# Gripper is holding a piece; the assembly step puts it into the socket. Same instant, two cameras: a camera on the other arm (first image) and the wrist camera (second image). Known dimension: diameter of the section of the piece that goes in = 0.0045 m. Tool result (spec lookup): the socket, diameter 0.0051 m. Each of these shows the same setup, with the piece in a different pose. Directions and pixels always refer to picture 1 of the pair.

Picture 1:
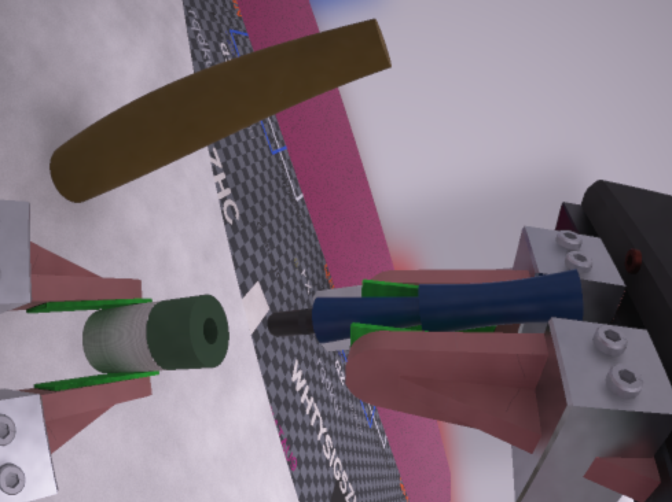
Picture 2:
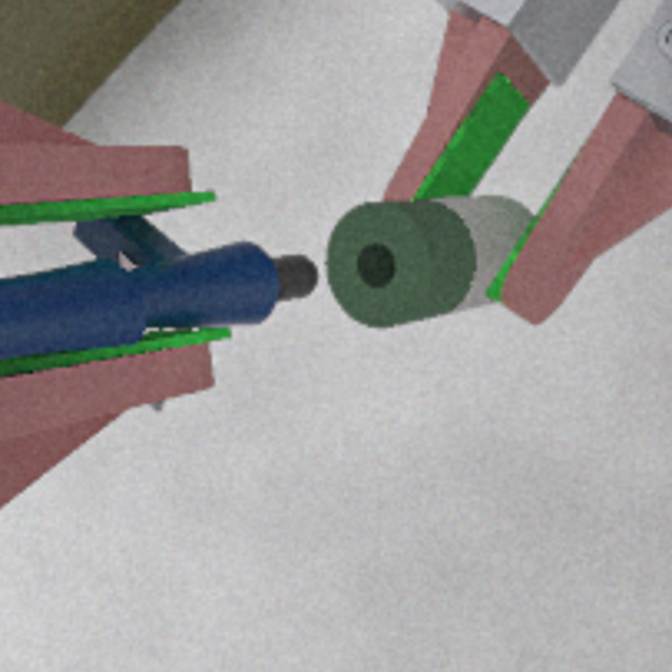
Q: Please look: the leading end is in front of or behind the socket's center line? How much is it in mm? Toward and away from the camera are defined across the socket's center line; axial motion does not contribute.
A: 0.0 mm
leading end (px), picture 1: (271, 325)
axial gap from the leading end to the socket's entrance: 13.0 mm

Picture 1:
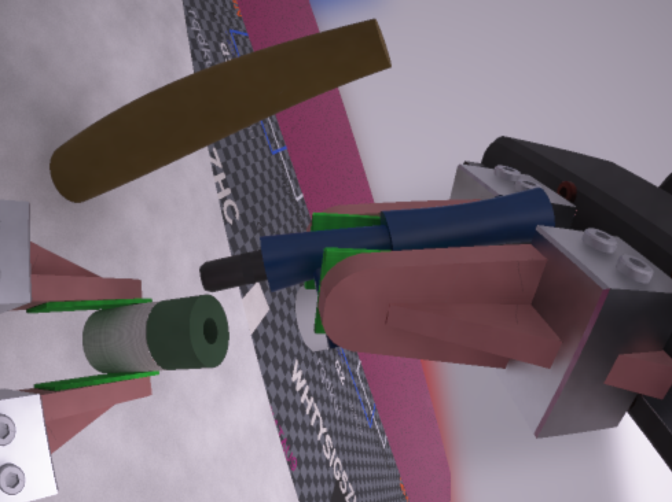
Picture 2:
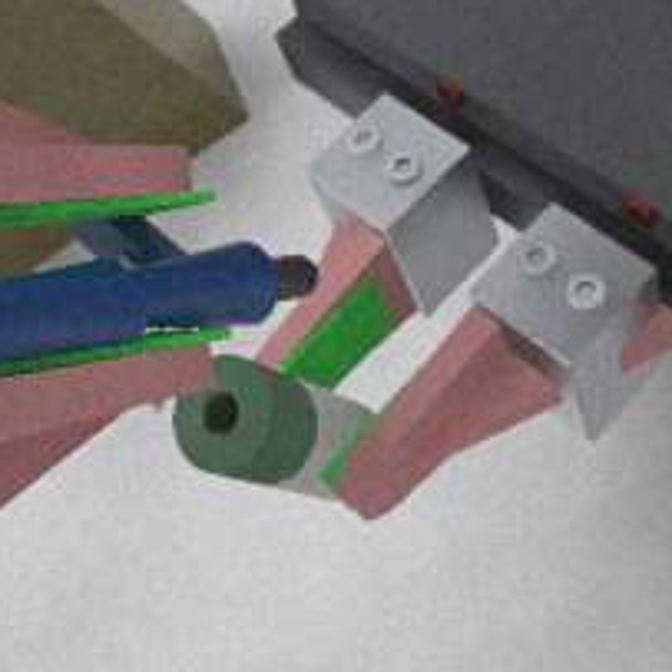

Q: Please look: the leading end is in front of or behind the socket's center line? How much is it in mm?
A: in front, 19.5 mm
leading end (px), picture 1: (203, 278)
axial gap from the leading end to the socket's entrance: 12.2 mm

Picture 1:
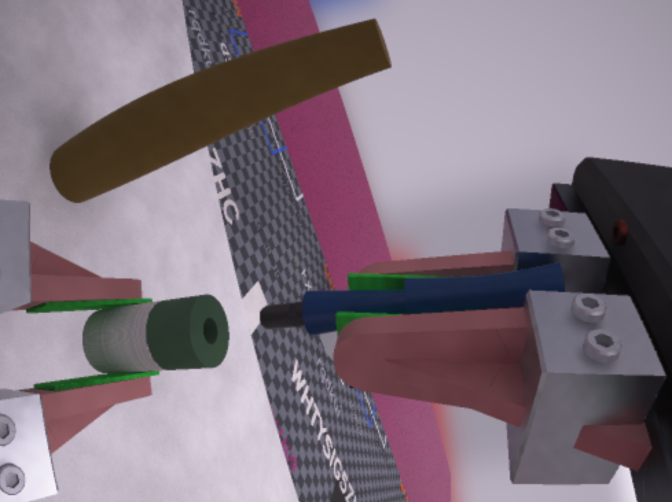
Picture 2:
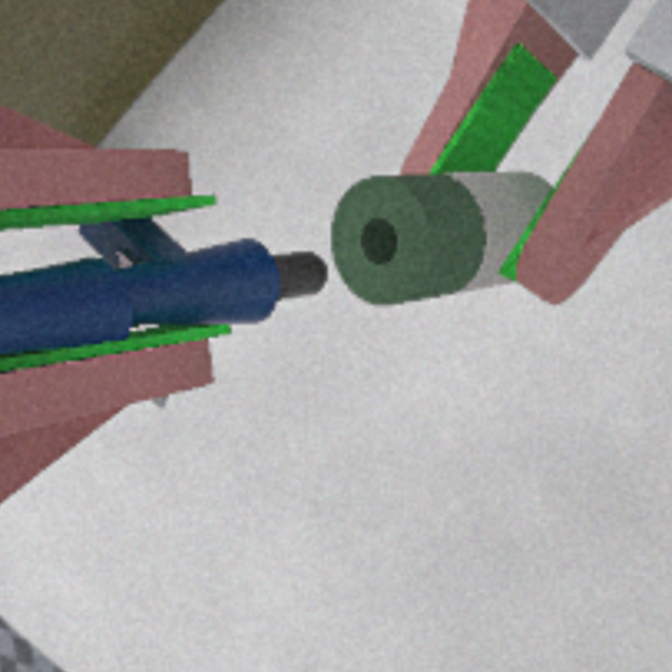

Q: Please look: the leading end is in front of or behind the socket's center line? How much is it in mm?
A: behind, 1.9 mm
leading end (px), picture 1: (263, 317)
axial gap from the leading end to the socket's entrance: 10.6 mm

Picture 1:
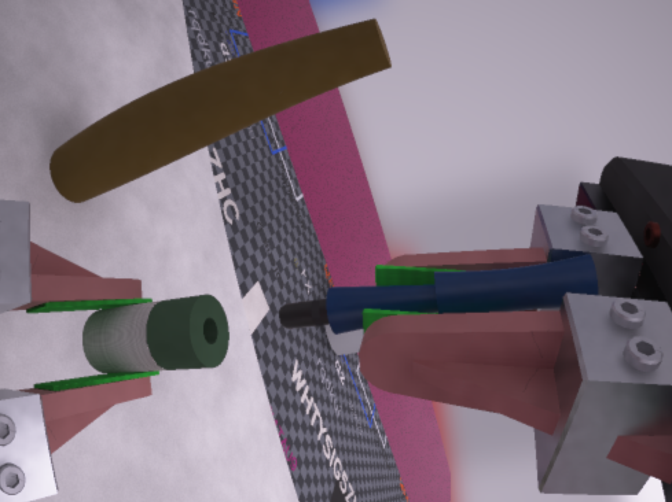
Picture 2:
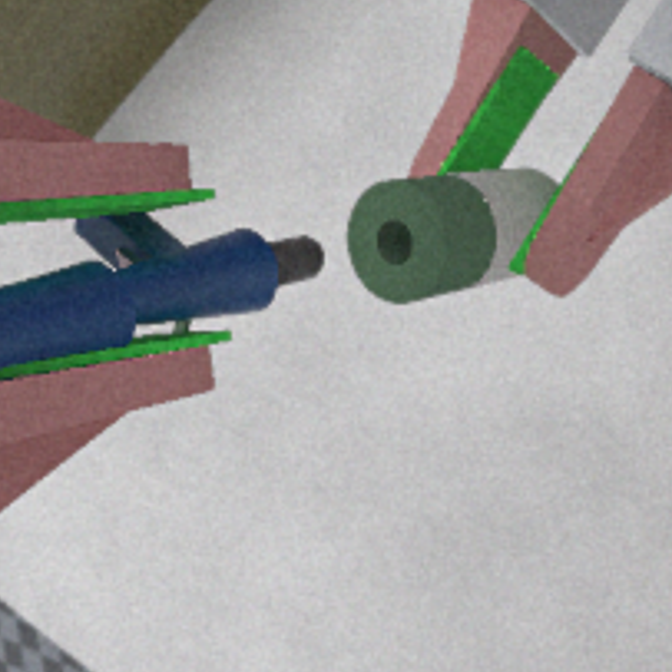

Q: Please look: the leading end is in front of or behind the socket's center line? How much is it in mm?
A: in front, 1.0 mm
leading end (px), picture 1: (283, 316)
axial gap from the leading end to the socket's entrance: 15.8 mm

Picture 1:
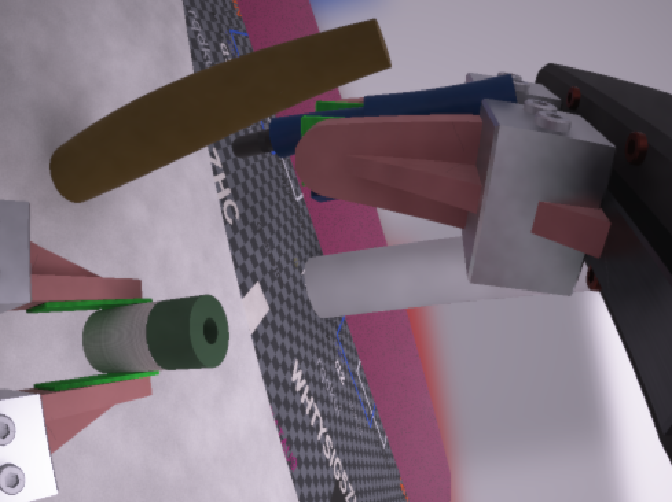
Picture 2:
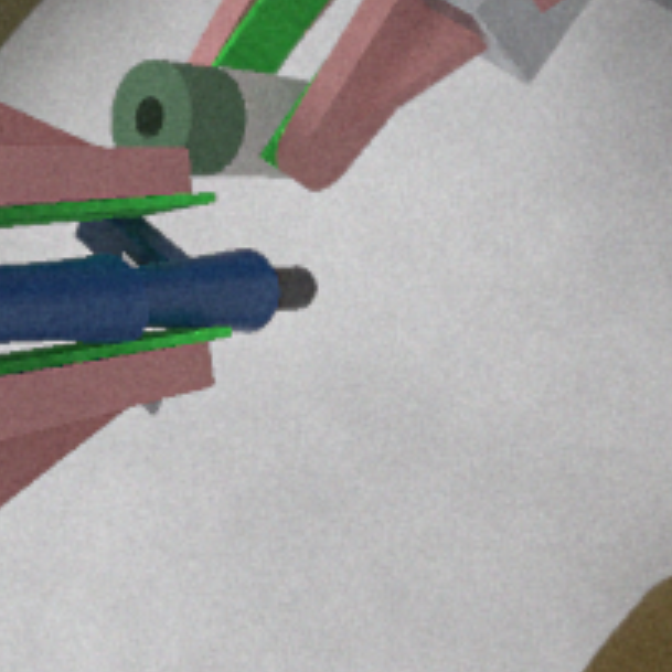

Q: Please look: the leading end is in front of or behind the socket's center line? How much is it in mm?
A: behind, 9.1 mm
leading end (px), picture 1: (236, 148)
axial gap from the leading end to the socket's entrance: 7.5 mm
